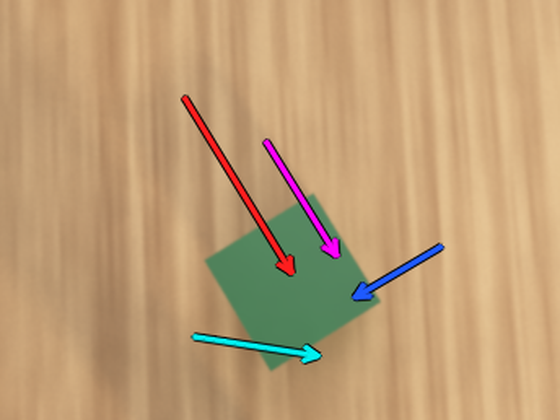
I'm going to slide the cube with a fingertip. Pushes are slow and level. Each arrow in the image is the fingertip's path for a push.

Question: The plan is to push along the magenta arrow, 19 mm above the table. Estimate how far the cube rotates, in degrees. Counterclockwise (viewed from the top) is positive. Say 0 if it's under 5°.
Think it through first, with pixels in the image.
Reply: The push goes from (266, 142) to (336, 255).
In the image, it goes mostly down.
The center of mass is at (296, 280).
The push's line passes right of the center of mass.
Pushing down, right of the center of mass, turns it clockwise.
Answer: -47
